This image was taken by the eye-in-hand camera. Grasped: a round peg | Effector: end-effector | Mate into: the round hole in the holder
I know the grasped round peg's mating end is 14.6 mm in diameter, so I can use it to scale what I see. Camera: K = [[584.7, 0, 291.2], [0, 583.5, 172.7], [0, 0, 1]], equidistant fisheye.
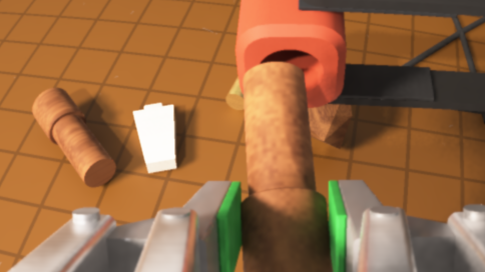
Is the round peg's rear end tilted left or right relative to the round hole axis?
right
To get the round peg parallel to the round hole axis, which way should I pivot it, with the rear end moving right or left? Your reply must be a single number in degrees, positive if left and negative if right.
6
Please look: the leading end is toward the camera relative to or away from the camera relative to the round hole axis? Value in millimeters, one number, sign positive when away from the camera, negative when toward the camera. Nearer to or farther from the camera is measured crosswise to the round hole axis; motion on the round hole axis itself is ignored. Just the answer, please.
-4.8
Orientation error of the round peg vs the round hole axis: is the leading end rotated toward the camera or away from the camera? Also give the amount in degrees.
10 deg toward
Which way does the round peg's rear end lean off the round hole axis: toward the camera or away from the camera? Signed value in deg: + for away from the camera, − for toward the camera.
10
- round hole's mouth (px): [290, 72]
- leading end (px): [273, 79]
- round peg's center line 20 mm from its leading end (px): [279, 155]
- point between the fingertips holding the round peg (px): [285, 210]
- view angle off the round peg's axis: 58 deg
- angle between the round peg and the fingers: 54 deg
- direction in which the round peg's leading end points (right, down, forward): [-0.08, -0.92, 0.39]
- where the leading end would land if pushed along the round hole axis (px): [274, 58]
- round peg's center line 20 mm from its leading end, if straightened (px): [270, 147]
